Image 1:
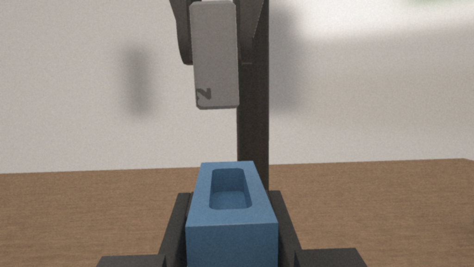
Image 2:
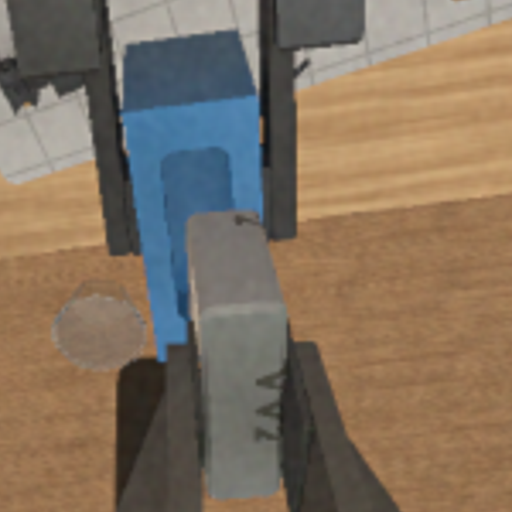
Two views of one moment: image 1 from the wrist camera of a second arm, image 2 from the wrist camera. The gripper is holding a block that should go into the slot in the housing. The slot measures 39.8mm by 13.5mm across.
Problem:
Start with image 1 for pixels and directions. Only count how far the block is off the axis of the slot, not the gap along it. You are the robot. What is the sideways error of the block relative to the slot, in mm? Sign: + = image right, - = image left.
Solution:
-2.2 mm
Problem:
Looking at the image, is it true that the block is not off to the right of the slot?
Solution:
Yes
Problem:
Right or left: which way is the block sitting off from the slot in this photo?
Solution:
left
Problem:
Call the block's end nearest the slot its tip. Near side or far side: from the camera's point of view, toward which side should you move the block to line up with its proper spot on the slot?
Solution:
Far side
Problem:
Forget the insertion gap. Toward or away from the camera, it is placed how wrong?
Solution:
Too much toward the camera
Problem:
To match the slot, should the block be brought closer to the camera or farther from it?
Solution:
Farther
